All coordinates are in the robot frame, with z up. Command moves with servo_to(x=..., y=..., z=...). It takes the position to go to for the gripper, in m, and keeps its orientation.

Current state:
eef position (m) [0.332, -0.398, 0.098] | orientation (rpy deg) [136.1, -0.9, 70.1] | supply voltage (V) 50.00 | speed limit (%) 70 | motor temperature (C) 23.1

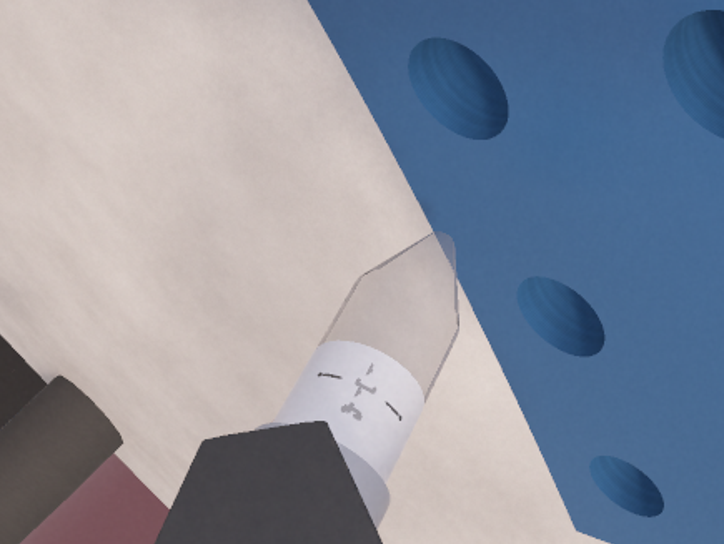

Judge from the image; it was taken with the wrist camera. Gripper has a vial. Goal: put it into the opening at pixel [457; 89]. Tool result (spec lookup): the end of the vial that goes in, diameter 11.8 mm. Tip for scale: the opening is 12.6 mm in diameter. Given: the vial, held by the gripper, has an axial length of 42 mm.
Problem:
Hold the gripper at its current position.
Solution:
servo_to(x=0.332, y=-0.398, z=0.098)
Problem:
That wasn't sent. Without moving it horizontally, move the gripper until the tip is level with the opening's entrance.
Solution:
servo_to(x=0.332, y=-0.398, z=0.090)
